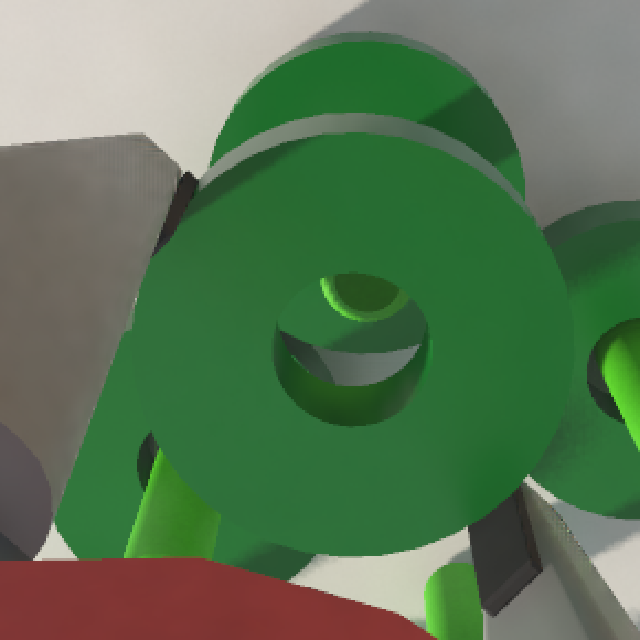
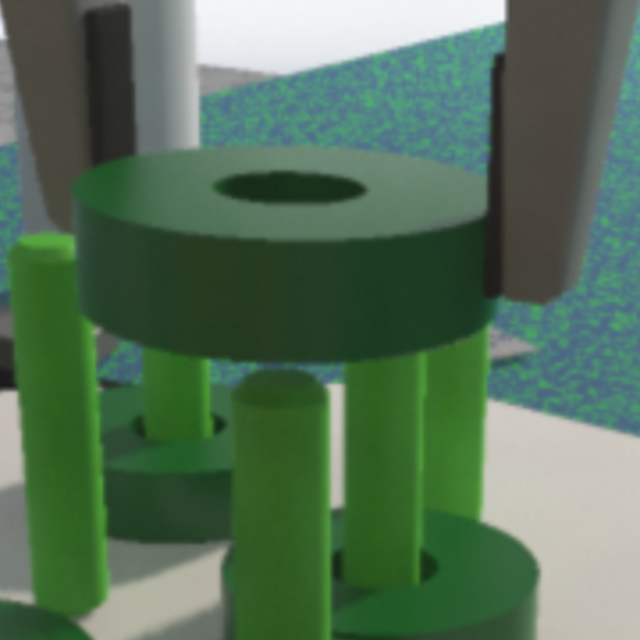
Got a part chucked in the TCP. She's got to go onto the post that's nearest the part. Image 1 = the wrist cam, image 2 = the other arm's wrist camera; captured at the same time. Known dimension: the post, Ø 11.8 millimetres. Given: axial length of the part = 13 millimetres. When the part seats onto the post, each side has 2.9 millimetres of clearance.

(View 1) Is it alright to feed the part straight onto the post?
Yes. It's lined up and straight, so slide it straight on.
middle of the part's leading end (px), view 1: (352, 315)
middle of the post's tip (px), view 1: (367, 279)
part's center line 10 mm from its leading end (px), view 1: (352, 341)
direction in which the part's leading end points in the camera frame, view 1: [0.03, -0.19, 0.98]
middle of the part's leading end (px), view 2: (291, 302)
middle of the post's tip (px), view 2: (280, 378)
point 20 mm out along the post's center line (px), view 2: (278, 209)
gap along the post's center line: 8.5 mm
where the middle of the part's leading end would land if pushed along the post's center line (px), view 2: (291, 372)
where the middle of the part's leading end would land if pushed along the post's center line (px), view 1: (352, 295)

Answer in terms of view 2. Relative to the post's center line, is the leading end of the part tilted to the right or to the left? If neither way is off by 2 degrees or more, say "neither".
neither
